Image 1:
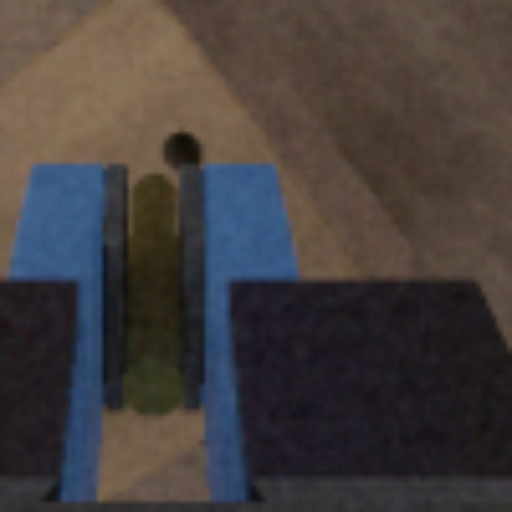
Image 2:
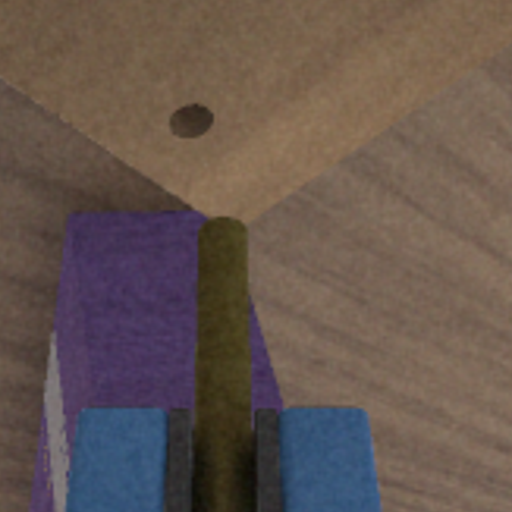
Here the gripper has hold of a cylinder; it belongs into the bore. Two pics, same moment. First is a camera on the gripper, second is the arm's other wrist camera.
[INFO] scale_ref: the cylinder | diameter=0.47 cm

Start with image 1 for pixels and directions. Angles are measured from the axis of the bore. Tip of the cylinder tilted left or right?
Left
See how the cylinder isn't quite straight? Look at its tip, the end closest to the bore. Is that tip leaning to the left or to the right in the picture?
Left
